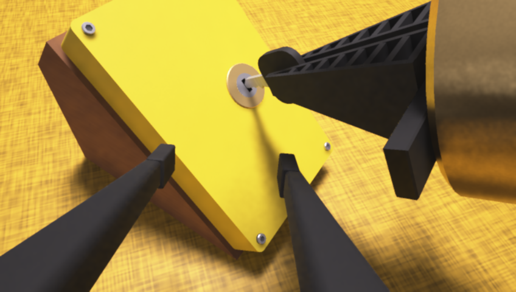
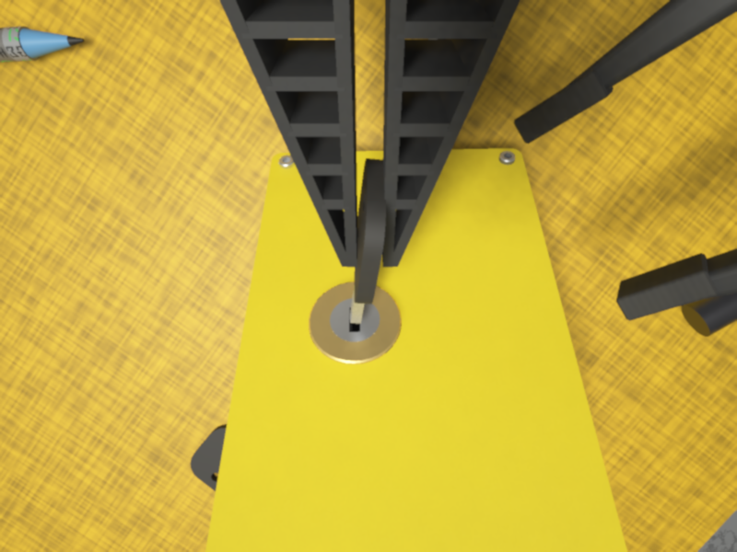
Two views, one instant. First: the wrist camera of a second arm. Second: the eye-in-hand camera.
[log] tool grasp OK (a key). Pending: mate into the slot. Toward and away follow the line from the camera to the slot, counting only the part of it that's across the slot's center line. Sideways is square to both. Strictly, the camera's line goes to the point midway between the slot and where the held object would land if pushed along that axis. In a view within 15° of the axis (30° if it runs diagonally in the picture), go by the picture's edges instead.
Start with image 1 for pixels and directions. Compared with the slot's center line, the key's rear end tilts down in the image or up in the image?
down
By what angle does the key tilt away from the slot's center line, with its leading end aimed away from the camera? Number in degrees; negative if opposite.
6.4
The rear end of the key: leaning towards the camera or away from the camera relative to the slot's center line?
towards
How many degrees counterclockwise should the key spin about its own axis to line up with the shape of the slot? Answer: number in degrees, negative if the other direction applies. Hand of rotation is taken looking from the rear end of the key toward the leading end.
0.1
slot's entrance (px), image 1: (246, 85)
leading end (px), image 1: (247, 84)
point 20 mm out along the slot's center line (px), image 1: (271, 72)
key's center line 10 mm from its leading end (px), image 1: (258, 82)
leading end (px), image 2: (354, 318)
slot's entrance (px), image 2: (354, 319)
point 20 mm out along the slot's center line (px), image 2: (350, 276)
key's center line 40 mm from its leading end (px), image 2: (373, 201)
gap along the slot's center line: 0.5 mm
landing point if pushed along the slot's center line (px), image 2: (354, 319)
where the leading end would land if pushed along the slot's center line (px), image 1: (246, 85)
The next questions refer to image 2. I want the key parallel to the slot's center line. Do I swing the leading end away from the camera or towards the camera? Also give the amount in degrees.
away, 6.5 degrees
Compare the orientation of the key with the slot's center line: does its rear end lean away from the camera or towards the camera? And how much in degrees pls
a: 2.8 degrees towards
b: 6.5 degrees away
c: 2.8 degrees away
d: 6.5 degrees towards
b
